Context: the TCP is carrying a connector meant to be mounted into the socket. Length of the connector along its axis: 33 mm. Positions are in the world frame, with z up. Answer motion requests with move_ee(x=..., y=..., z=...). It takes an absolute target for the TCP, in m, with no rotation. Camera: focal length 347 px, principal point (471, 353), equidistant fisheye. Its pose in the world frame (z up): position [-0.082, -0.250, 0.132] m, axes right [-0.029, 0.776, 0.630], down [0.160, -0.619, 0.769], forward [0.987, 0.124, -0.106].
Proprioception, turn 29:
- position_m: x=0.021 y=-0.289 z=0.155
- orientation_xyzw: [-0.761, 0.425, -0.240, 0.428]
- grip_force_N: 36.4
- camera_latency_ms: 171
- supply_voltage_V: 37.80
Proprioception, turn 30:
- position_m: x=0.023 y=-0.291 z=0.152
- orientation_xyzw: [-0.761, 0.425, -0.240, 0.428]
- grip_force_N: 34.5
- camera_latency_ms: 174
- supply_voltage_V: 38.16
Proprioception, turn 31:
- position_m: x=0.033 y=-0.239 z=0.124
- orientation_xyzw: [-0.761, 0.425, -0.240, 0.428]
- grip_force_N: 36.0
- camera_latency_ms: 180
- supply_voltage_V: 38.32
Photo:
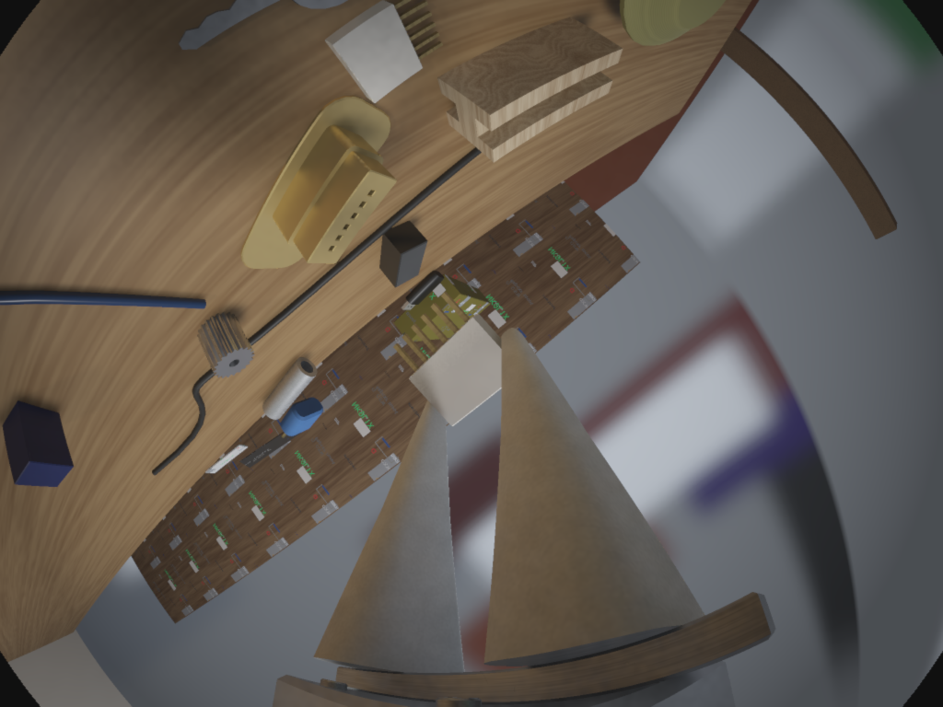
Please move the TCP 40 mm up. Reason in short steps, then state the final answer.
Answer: Now at x=0.033 y=-0.239 z=0.124
Move by x=0.000 y=0.000 z=0.040
x: 0.033 + 0.000 = 0.033
y: -0.239 + 0.000 = -0.239
z: 0.124 + 0.040 = 0.164
Answer: move_ee(x=0.033, y=-0.239, z=0.164)
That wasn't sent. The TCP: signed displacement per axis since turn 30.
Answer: x=0.010 y=0.052 z=-0.028
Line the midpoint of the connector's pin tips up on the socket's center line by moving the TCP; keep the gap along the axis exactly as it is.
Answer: move_ee(x=0.026, y=-0.237, z=0.124)
